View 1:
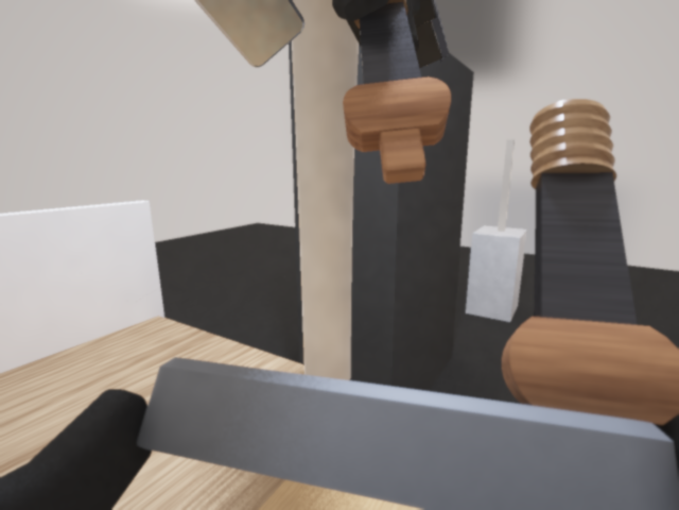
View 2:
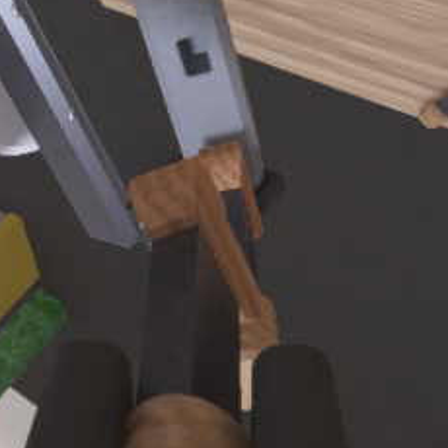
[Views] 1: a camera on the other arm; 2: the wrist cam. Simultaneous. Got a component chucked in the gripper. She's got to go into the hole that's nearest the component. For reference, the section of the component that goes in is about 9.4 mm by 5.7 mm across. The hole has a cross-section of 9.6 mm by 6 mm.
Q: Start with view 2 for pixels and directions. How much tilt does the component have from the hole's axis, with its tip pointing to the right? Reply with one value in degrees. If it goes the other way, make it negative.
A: 2
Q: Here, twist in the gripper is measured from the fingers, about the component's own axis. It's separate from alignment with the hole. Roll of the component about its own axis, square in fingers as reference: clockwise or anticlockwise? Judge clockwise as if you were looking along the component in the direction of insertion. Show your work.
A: Across its tip, its midline runs from (186, 193) to (214, 183)
Square in the fingers, that would run from (185, 188) to (215, 188)
So it's rolled about 22° anticlockwise
Answer: Anticlockwise
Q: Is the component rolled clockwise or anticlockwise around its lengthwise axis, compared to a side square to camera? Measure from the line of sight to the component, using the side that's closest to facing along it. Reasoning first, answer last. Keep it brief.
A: Across its tip, its midline runs from (186, 193) to (214, 183)
Square to the camera, that would run from (185, 187) to (215, 189)
So it's rolled about 25° anticlockwise
Answer: Anticlockwise
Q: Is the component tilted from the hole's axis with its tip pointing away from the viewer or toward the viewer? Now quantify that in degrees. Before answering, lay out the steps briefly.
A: If it were straight, the component would be seen about 39° from end-on
It's seen about 27° from end-on
Its rear end leans 39 - 27 = 12° toward the viewer, so its tip points away from the viewer
Answer: Away, 12 deg
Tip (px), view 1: (404, 175)
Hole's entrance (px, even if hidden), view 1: (382, 387)
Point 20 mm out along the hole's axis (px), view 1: (393, 284)
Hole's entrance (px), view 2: (194, 57)
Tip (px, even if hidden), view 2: (200, 188)
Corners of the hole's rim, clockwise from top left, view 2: (176, 41), (202, 35), (212, 72), (187, 78)
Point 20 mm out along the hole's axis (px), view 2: (196, 105)
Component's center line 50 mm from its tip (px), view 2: (191, 416)
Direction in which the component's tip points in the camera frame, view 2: [0.08, -0.35, 0.93]
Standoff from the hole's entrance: 46.0 mm
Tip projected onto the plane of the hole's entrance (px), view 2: (194, 57)
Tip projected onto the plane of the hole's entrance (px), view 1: (382, 387)
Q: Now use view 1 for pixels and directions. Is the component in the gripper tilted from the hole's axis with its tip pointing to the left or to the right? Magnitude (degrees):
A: Right, 12 deg
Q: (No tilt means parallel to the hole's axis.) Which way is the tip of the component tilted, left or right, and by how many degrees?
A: Right, 12 degrees
